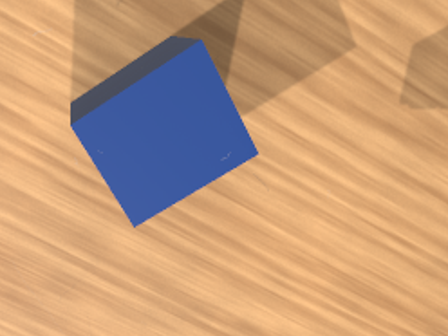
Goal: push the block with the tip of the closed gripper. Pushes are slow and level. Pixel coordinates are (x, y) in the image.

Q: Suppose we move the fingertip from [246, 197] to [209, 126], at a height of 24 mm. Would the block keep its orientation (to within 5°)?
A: No.
